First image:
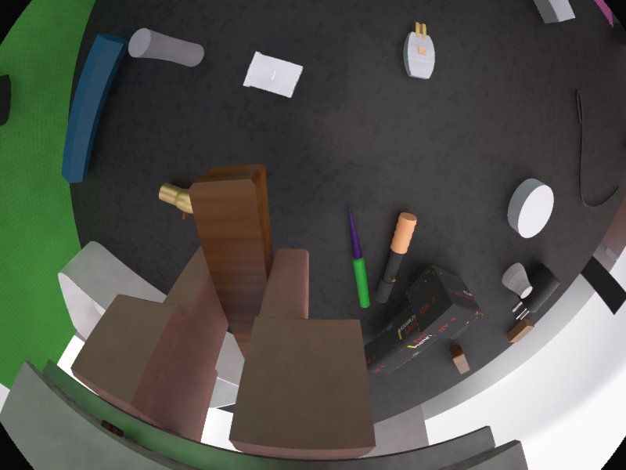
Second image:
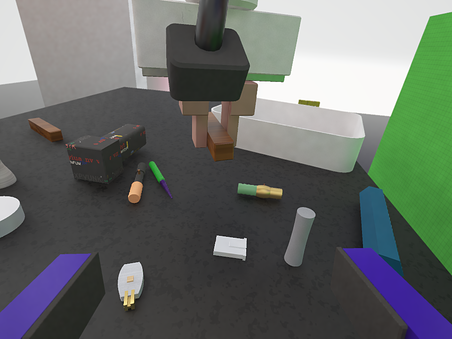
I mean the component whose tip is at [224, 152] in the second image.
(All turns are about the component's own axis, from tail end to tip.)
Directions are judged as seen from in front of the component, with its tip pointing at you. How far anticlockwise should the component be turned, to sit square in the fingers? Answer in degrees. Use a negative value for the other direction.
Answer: -4.5
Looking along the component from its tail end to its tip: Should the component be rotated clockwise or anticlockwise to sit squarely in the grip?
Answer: anticlockwise
